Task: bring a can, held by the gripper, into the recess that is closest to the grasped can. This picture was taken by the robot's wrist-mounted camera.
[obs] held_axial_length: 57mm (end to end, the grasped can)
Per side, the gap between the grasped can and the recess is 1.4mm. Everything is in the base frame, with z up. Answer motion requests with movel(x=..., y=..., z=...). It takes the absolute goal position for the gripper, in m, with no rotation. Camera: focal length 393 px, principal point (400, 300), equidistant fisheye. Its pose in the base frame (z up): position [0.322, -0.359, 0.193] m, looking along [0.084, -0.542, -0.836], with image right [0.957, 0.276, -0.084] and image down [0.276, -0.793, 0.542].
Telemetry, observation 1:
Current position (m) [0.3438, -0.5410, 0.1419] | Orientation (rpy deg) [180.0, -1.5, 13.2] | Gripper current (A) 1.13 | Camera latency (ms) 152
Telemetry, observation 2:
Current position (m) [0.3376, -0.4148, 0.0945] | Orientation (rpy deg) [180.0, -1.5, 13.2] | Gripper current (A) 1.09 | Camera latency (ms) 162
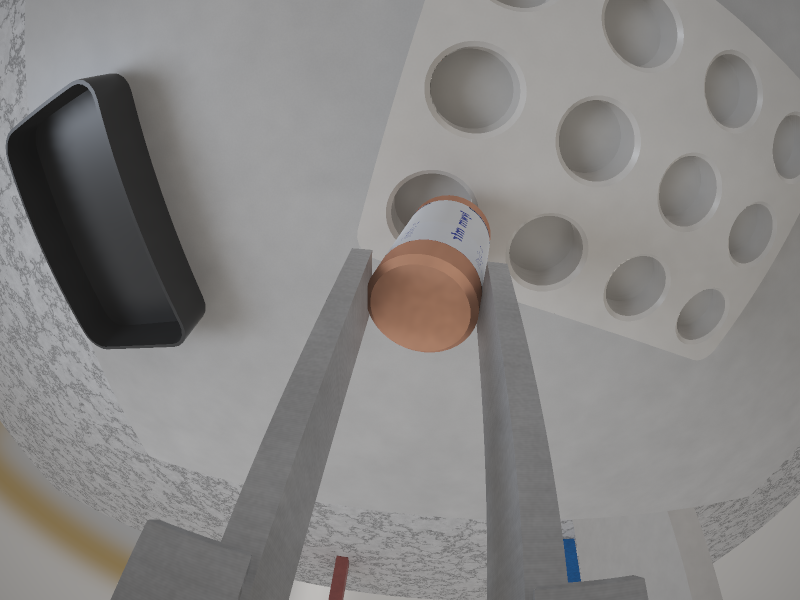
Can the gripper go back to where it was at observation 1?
movel(x=0.3438, y=-0.5410, z=0.1419)

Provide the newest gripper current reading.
1.09 A

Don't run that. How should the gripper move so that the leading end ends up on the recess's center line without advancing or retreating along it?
movel(x=0.3295, y=-0.4136, z=0.0945)

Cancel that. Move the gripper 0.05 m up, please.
movel(x=0.3376, y=-0.4148, z=0.1445)
